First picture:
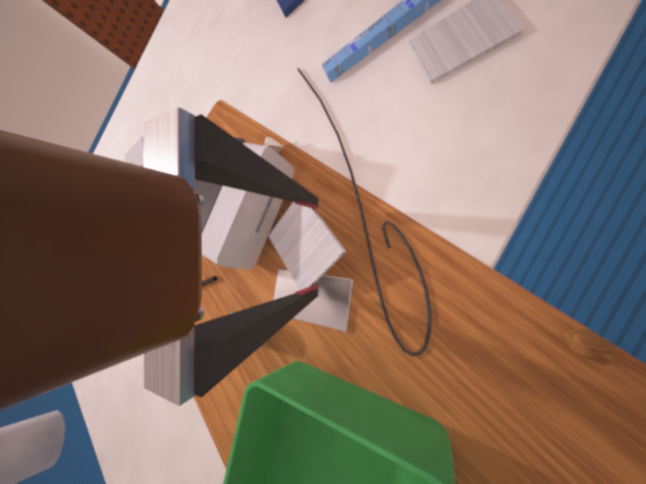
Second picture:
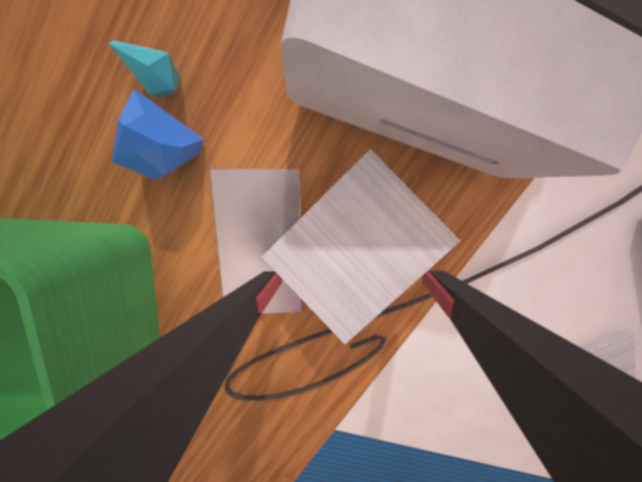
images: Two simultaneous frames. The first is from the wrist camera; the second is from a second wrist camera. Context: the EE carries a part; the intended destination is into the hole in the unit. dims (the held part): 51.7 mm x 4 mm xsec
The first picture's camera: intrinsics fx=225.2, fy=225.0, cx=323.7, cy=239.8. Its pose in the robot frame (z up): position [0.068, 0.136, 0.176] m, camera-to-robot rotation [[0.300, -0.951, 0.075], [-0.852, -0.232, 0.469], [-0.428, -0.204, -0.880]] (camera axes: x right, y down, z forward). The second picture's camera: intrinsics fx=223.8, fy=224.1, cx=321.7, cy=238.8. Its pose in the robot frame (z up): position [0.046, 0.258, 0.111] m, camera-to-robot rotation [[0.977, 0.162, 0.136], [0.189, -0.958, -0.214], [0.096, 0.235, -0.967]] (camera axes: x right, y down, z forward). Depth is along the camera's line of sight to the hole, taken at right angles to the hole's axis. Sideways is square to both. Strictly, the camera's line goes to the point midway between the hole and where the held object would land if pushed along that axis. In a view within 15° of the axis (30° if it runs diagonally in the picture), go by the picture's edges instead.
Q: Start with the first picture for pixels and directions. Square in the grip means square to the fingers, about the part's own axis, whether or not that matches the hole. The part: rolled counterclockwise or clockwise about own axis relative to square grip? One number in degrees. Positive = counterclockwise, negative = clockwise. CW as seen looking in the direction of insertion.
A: -3
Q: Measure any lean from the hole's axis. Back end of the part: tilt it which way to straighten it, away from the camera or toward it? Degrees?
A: Away from the camera, 3°
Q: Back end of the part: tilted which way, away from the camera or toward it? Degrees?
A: Toward the camera, 3°
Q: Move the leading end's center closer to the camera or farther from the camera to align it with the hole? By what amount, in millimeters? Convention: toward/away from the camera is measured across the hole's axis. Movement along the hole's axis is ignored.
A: closer, 1 mm
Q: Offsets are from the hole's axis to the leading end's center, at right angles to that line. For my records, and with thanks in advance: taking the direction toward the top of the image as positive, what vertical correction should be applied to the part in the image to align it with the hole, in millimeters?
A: +3 mm
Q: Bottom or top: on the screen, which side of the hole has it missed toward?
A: bottom
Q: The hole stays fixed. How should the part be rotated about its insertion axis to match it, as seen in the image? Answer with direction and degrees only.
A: clockwise 14 degrees
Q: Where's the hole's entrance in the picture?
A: [267, 206]
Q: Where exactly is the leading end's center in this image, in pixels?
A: [284, 215]
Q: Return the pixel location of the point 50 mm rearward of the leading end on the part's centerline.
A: [313, 259]
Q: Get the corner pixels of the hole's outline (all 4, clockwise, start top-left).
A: [277, 179], [280, 181], [258, 233], [255, 232]
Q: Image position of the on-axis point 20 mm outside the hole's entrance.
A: [283, 212]
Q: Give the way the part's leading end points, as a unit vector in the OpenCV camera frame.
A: [-0.52, -0.74, 0.43]
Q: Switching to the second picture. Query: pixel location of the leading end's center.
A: [413, 195]
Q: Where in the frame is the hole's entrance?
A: [441, 142]
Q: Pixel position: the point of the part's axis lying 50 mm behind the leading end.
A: [326, 277]
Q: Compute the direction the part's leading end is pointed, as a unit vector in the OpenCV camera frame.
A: [0.72, -0.69, -0.09]
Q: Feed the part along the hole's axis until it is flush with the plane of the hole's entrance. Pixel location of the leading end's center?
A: [433, 141]
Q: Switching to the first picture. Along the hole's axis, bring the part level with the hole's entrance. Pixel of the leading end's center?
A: [267, 209]
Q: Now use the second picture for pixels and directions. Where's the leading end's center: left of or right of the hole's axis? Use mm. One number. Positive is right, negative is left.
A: -3
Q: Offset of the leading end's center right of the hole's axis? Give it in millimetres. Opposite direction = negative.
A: -3
